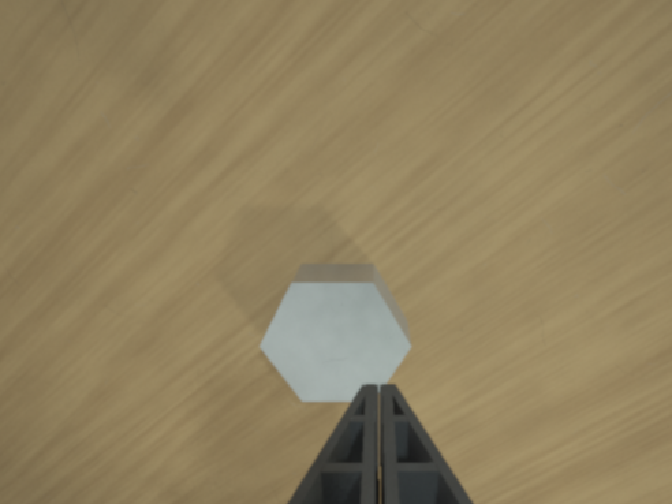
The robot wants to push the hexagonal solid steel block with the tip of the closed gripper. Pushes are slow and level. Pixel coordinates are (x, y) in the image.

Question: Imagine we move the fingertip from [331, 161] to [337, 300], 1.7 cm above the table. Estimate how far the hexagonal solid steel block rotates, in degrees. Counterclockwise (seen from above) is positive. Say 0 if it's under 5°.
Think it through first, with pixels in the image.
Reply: In the image, it goes mostly down.
The center of mass is at [337, 333].
The push's line passes through the center of mass.
Pushing down, through the center of mass, slides it with almost no turn.
Answer: 0
